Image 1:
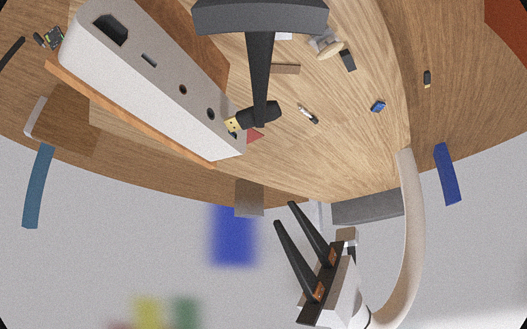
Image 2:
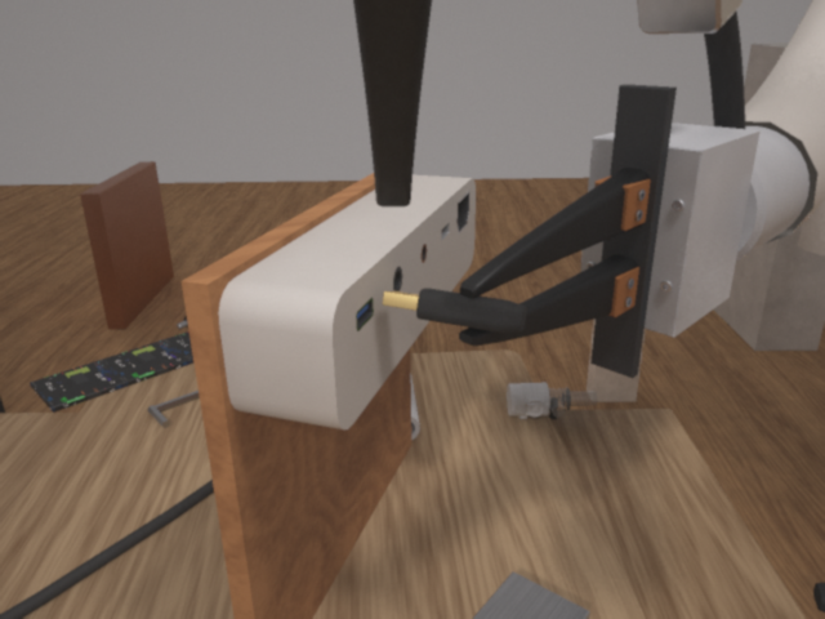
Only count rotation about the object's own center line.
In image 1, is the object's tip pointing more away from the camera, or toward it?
Away
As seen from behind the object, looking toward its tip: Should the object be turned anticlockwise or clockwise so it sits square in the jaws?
Anticlockwise
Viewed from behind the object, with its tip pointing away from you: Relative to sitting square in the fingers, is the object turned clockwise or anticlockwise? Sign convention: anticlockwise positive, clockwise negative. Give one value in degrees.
-21
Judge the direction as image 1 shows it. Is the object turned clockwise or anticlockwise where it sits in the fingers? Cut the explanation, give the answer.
Clockwise
